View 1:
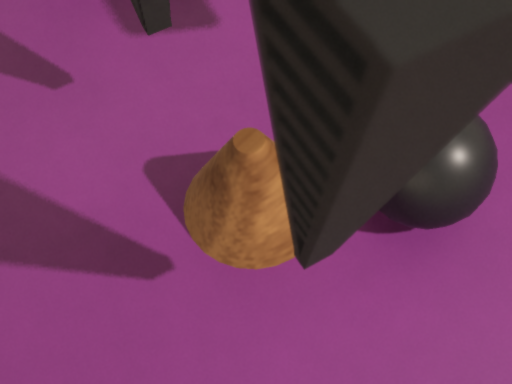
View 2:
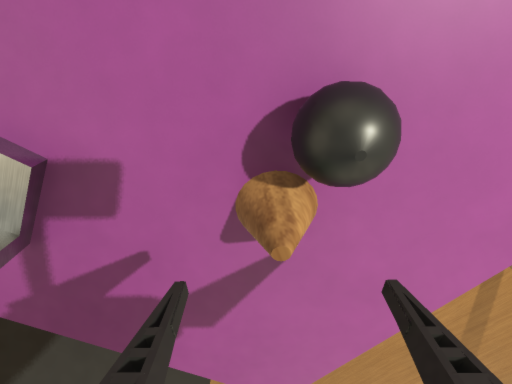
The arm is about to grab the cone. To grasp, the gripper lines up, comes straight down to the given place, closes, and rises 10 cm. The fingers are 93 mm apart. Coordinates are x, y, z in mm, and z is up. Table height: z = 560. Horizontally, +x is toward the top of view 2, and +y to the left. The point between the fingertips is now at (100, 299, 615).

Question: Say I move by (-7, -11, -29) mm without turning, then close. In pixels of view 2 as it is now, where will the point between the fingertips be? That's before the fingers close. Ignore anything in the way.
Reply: (298, 253)

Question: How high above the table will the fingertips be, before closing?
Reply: 26 mm

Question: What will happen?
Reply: A finger catches its edge, and pushes it aside.
